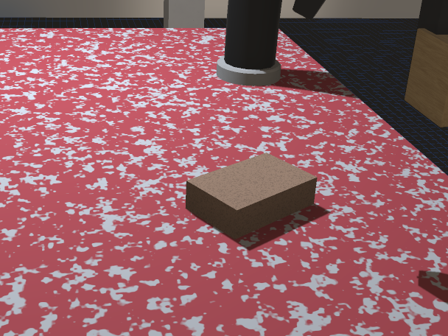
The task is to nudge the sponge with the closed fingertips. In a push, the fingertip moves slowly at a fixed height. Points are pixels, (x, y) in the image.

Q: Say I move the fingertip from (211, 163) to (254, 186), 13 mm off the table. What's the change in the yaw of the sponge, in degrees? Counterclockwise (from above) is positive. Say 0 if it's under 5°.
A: -24
